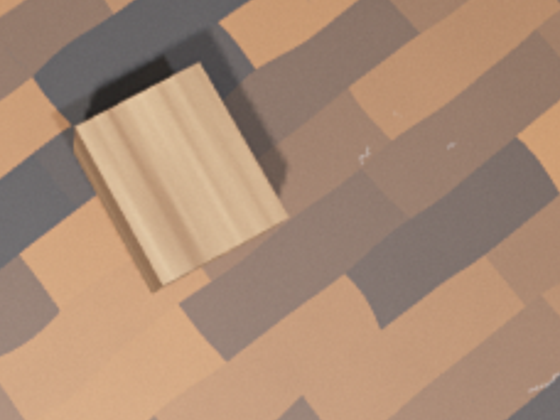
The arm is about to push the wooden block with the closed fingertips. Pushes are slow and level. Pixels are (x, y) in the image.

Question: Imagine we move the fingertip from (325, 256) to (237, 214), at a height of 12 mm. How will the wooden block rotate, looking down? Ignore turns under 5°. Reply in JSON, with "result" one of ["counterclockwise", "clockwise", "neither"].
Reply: {"result": "neither"}
